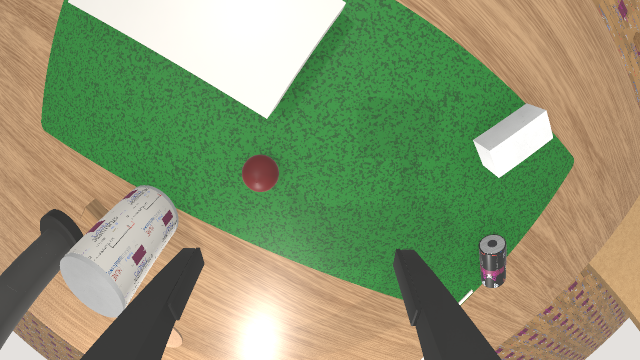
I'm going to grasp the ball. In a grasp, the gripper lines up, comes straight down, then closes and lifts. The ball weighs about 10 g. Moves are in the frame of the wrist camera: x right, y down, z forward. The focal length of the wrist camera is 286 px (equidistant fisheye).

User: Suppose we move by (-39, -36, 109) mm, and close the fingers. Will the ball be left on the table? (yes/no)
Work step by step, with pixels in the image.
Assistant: Open fingertips: (209, 177) and (311, 176)
Their height above the table: 27 mm
Way in: clear.
The fingers overlap it by 5 mm from their tips.
They meet a corner or a slope.
That's too steep for friction to hold.
Answer: yes
